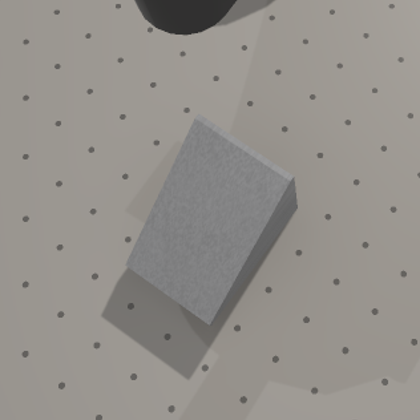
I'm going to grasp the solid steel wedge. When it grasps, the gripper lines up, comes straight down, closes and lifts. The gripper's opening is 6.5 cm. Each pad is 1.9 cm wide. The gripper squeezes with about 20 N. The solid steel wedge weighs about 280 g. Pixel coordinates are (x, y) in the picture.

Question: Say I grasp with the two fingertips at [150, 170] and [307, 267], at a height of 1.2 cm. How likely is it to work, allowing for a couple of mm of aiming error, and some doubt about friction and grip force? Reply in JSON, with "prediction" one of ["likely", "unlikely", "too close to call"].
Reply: {"prediction": "likely"}
